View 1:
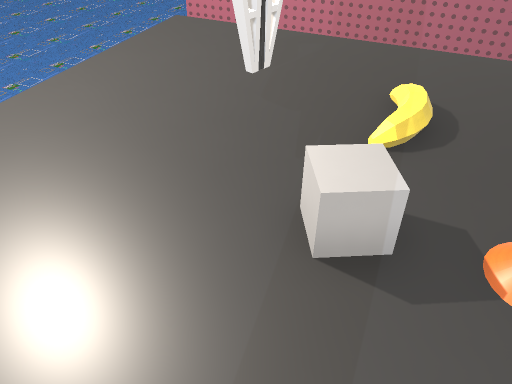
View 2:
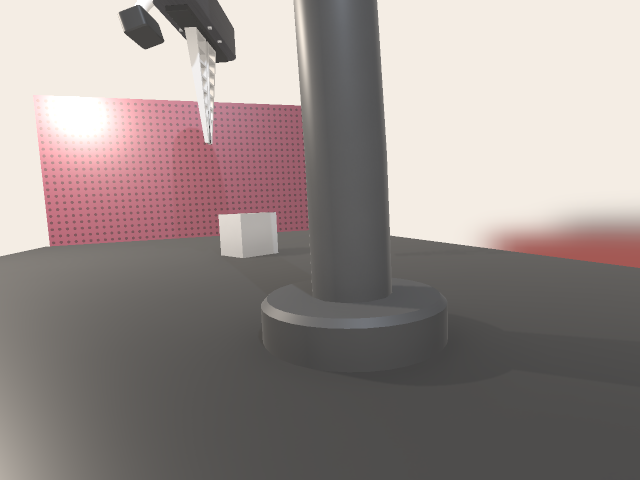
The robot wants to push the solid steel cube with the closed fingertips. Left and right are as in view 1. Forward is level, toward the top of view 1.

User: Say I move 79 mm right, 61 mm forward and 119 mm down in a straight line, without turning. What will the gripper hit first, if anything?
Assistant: The solid steel cube
